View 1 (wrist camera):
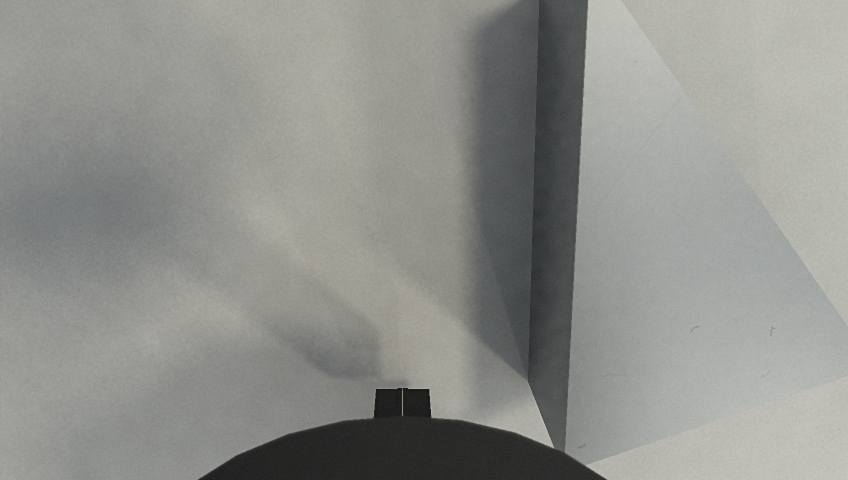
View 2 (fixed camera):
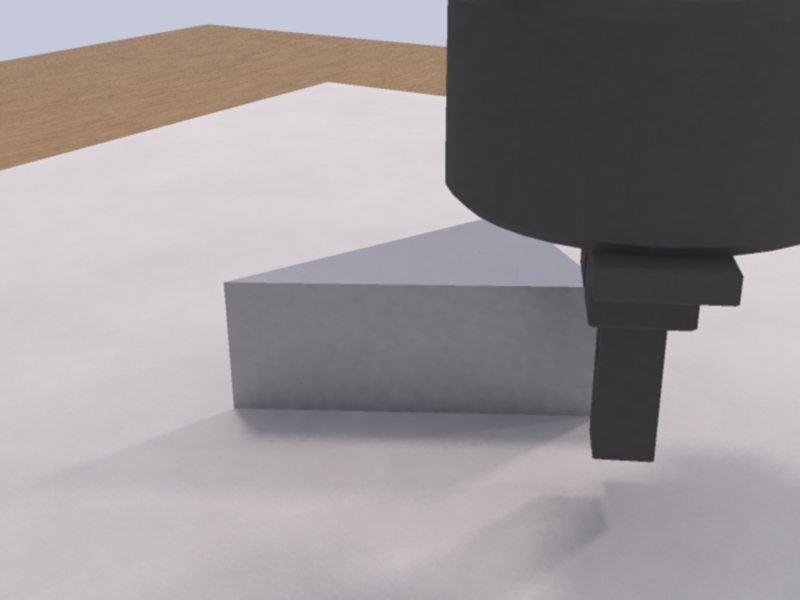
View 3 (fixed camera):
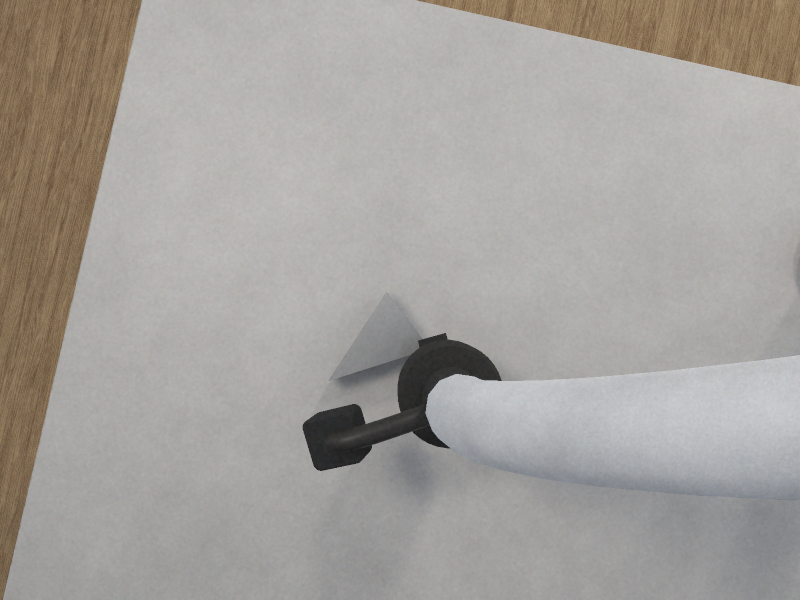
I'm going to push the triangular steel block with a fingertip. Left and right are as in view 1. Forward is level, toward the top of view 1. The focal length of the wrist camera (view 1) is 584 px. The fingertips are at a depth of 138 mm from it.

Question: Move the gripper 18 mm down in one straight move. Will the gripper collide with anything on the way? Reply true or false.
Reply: true

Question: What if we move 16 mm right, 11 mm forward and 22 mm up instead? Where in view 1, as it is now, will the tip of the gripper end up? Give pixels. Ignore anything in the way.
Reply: [486, 424]

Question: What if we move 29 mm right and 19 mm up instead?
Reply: [544, 461]

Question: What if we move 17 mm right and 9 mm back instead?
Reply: [473, 442]
